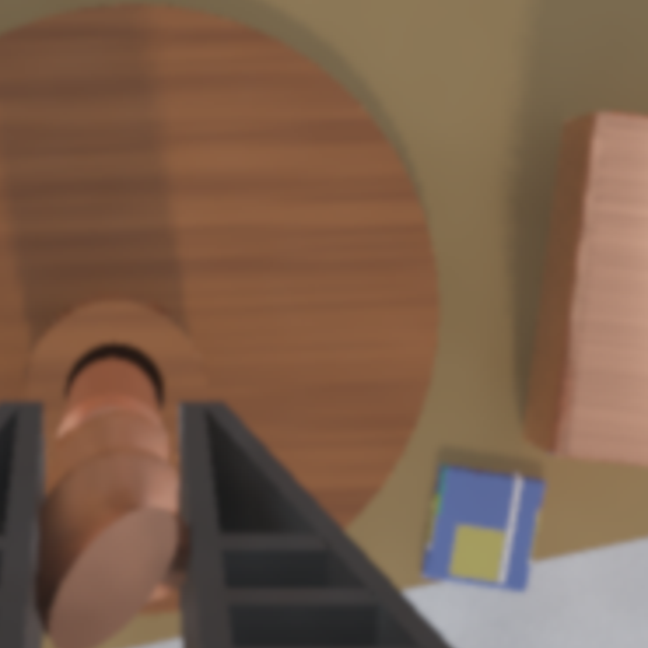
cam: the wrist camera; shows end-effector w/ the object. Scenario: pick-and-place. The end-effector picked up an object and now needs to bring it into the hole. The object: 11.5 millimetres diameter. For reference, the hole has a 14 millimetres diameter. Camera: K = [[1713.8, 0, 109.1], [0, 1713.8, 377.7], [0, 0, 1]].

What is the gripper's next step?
It's lined up and straight, so push it straight in.
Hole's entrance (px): (115, 392)
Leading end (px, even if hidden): (111, 401)
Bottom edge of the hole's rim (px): (115, 441)
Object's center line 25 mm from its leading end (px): (112, 420)
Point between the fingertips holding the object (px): (111, 483)
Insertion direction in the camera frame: [0.00, -0.08, 1.00]
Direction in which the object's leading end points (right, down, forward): [0.00, -0.08, 1.00]
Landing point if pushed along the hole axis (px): (111, 395)
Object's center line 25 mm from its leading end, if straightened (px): (112, 420)
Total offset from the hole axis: 1 mm
